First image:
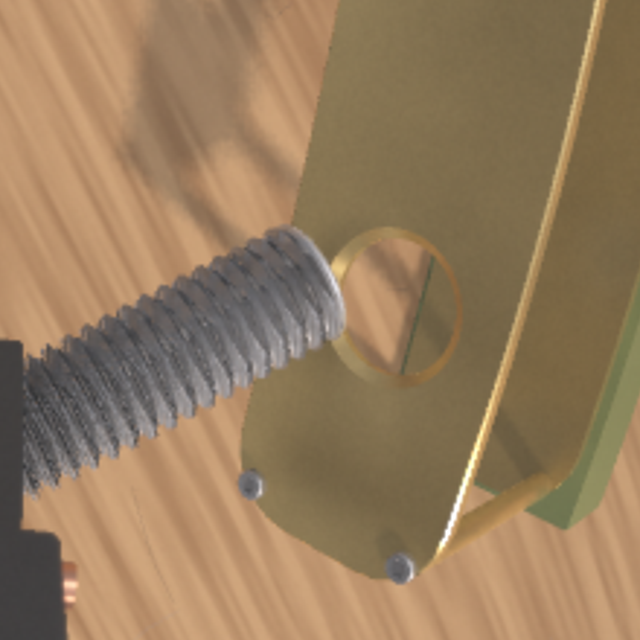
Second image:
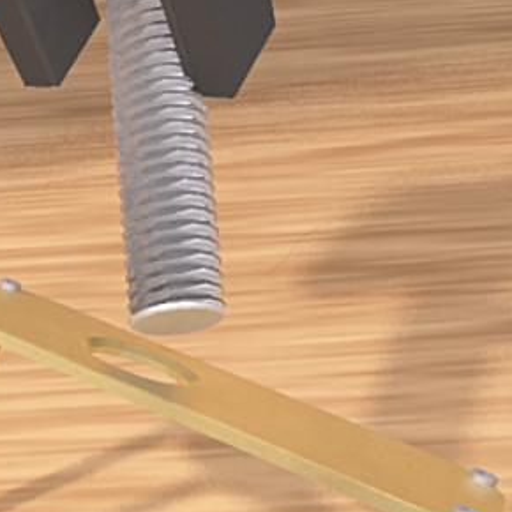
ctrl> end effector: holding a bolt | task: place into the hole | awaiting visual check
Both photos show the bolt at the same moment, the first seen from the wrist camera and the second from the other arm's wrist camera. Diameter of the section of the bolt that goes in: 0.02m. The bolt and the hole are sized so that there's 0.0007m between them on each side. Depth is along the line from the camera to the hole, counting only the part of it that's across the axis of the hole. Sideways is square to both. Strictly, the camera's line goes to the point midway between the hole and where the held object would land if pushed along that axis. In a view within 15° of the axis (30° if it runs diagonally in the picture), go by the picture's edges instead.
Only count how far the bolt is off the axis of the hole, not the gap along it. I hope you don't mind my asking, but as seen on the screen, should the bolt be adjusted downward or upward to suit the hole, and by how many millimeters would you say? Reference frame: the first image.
Downward, 7 mm
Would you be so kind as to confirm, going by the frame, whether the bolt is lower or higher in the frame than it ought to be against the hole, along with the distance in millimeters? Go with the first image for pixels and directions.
Higher, 7 mm
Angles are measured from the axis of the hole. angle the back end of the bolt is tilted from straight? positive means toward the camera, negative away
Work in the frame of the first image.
-35°
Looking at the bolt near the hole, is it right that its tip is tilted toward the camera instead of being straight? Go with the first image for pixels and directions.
Yes
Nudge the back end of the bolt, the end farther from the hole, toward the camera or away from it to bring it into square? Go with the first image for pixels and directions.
Toward the camera
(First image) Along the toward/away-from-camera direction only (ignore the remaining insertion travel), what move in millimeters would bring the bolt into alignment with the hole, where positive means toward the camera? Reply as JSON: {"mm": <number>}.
{"mm": 8}
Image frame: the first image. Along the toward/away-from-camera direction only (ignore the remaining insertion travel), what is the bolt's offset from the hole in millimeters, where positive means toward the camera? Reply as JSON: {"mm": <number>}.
{"mm": -8}
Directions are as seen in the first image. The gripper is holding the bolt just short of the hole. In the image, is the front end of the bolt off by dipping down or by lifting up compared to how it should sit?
up
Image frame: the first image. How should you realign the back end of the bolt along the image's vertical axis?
Tilt it up
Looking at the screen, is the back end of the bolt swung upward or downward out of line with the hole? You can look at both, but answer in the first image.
downward
